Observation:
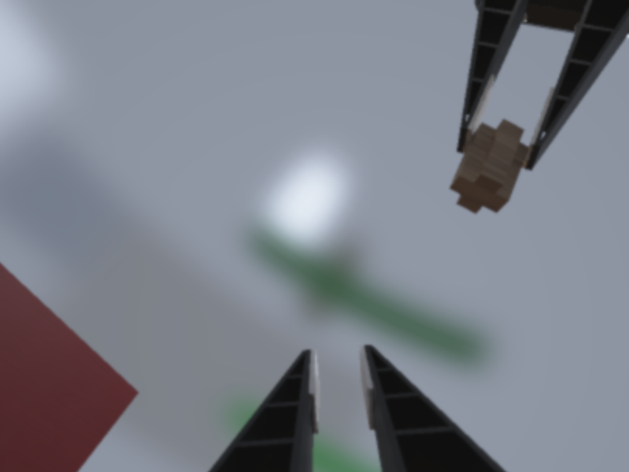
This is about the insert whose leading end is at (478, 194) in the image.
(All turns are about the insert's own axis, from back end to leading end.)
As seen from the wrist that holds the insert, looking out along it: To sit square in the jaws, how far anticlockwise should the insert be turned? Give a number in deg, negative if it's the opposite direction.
-18
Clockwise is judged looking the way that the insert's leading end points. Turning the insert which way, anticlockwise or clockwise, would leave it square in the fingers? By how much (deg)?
Clockwise, 18°
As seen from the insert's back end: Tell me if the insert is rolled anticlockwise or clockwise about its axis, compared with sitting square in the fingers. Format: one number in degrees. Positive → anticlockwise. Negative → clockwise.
18
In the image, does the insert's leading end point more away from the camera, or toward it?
Toward
